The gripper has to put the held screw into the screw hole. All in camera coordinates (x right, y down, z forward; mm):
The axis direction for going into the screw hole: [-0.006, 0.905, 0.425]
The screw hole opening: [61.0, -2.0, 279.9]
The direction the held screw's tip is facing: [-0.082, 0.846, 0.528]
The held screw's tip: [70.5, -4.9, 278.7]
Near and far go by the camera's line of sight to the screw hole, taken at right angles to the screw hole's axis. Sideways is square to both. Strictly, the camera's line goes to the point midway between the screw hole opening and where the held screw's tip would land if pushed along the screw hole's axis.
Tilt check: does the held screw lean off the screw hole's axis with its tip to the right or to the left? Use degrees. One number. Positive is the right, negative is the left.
-6
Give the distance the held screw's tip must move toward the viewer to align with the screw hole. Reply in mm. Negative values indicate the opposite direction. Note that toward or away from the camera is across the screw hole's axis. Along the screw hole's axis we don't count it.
2.5
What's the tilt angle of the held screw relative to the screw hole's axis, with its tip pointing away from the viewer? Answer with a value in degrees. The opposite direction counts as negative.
5
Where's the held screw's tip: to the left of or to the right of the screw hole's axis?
right
